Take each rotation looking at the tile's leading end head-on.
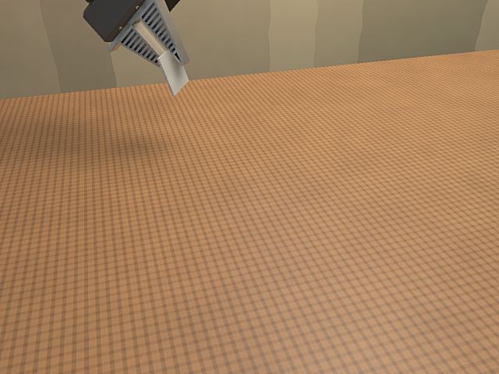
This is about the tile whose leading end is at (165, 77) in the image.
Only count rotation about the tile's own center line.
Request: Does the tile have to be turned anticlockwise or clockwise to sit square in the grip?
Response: Anticlockwise

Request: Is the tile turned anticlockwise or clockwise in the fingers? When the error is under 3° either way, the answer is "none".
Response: Clockwise
